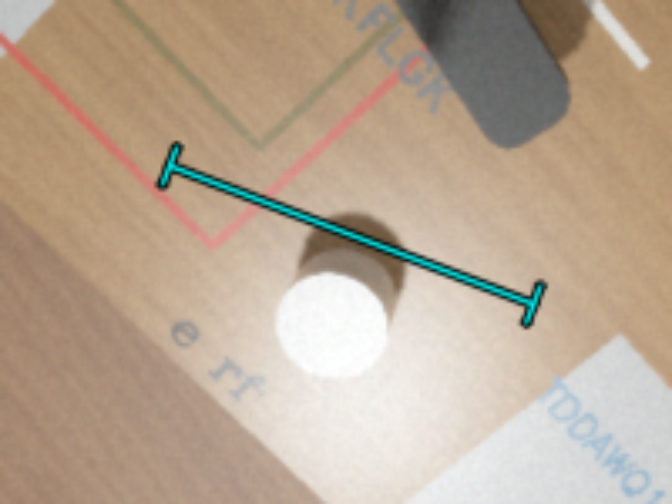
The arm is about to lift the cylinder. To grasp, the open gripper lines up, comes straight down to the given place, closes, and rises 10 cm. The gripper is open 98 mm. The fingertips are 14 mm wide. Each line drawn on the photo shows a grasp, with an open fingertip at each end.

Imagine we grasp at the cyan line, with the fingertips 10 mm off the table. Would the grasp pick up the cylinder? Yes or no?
No
